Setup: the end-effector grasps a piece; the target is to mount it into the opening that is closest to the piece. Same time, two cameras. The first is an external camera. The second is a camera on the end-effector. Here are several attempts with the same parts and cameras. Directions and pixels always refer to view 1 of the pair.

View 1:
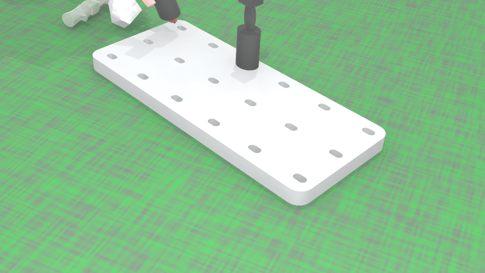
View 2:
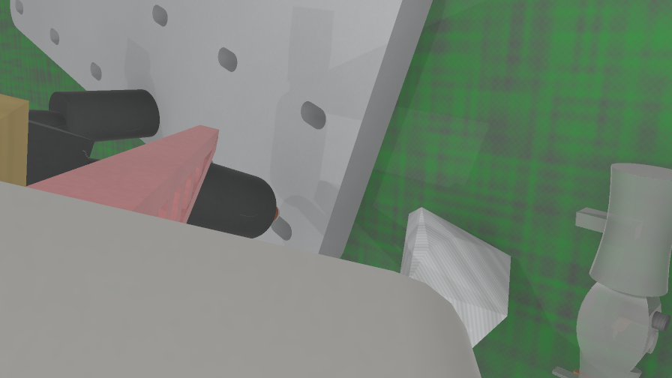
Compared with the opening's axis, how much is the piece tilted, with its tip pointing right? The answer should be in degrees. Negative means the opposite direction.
16

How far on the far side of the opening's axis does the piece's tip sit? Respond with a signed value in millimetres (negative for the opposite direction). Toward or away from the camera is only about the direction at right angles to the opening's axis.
-4

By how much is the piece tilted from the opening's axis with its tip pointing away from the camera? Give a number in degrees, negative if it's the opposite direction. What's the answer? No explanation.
15

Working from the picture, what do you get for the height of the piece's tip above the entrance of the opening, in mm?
7

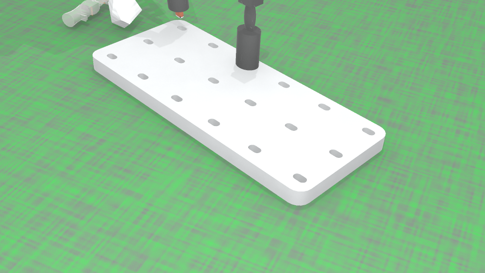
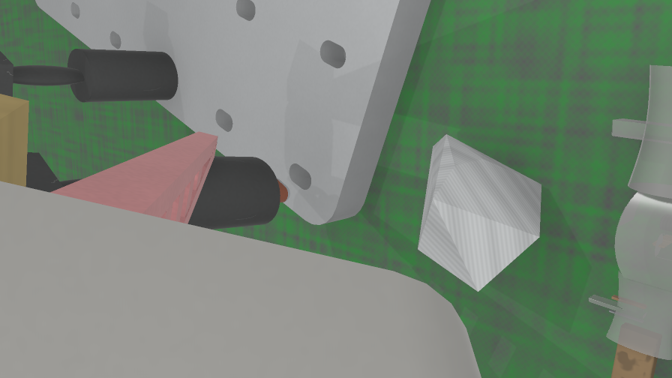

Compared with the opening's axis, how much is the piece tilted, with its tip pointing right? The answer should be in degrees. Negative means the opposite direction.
6

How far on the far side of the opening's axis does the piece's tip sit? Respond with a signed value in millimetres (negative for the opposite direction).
3

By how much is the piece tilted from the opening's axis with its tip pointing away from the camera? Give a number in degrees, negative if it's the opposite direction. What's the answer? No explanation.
4

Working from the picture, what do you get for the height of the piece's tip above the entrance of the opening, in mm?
9

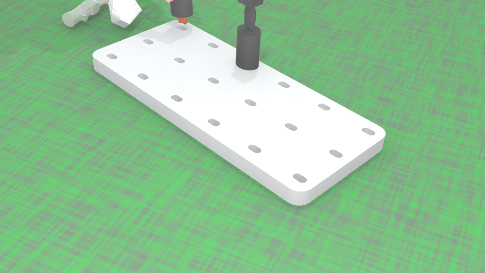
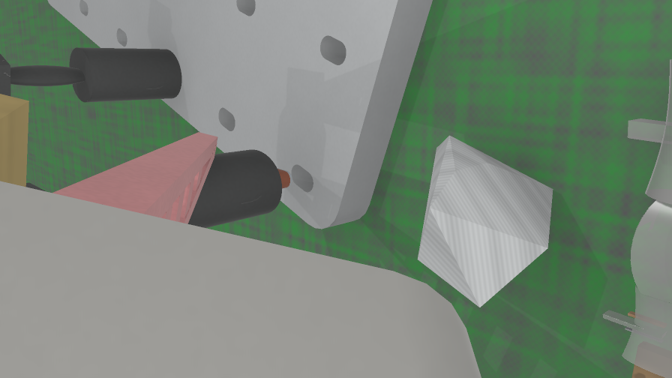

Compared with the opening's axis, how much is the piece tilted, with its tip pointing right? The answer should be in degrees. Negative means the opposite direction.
4

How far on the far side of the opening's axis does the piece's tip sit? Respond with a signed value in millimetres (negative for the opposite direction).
-1

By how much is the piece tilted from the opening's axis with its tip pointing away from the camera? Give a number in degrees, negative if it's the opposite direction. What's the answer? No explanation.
-2

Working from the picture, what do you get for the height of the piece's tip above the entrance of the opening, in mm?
5

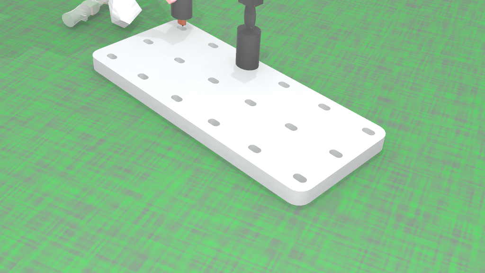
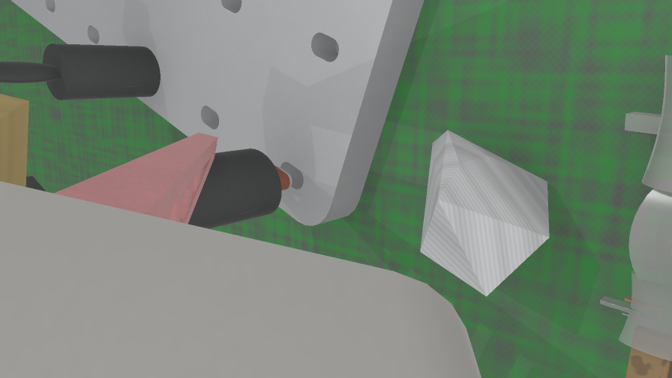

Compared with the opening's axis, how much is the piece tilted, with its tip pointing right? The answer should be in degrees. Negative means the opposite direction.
0

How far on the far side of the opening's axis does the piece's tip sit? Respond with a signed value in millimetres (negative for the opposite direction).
0

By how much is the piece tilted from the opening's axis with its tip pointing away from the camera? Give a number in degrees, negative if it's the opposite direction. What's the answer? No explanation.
0

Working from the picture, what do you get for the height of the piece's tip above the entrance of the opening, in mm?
3

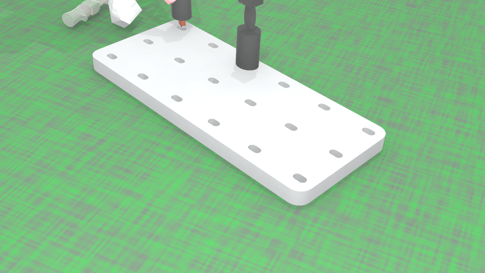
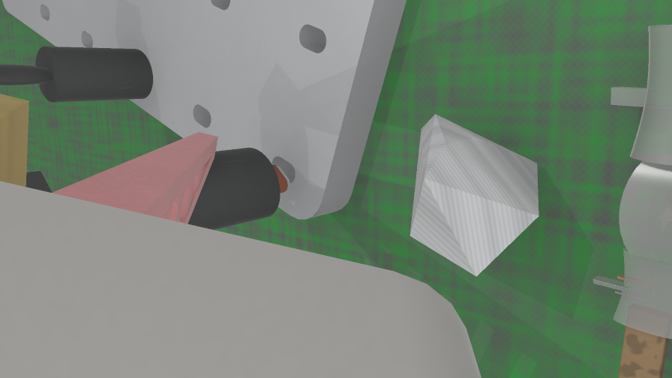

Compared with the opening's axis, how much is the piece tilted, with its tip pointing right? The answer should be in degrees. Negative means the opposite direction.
2

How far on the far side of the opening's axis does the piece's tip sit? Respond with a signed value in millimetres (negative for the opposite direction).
2

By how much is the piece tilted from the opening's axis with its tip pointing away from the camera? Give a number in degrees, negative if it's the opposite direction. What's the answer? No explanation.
0

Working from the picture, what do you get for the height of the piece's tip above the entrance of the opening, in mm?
1
